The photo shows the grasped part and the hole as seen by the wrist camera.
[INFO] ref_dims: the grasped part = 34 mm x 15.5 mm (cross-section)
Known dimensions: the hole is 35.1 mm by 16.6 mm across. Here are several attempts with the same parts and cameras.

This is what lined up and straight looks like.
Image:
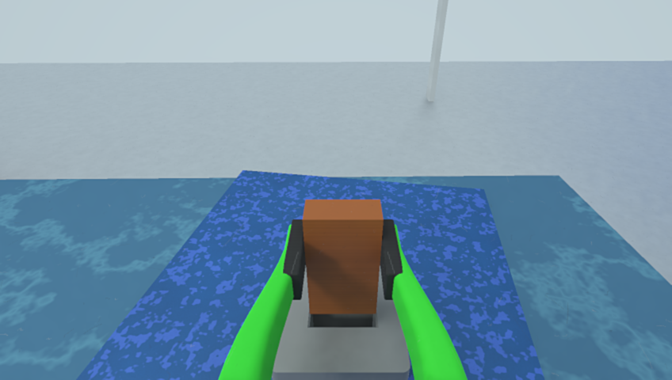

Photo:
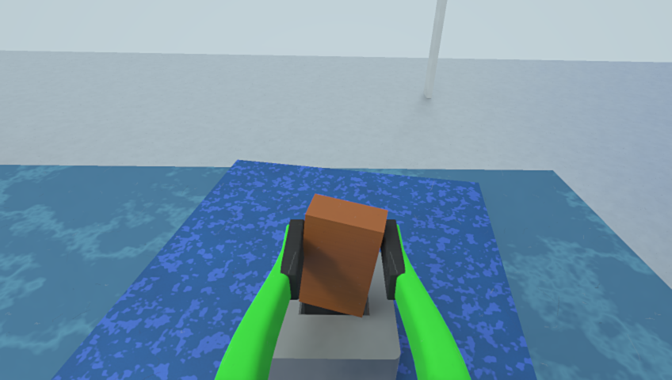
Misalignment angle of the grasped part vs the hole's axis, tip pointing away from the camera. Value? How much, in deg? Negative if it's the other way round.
3

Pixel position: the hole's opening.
(334, 300)

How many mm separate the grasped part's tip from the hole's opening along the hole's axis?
3.0 mm

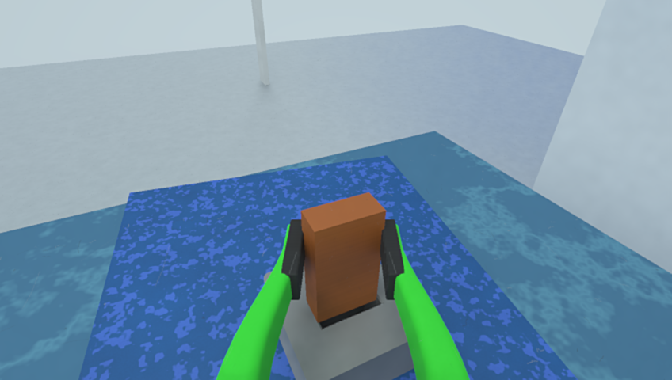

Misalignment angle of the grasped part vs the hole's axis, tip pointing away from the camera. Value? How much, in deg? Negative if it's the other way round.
0

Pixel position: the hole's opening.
(345, 303)

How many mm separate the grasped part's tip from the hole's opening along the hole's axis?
2.6 mm

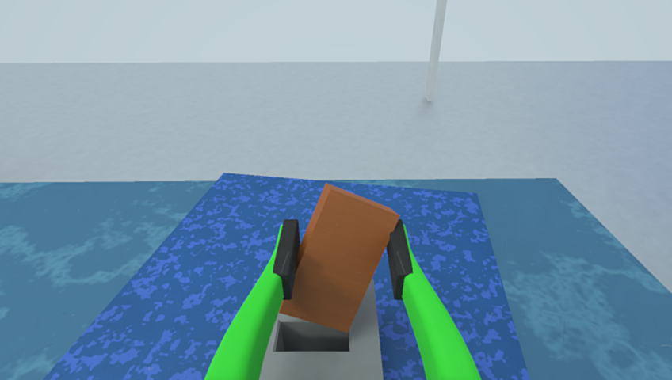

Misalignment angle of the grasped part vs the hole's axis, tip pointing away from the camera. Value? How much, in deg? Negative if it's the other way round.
-23

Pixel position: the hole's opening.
(313, 334)

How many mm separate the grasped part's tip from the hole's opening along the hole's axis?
12.0 mm
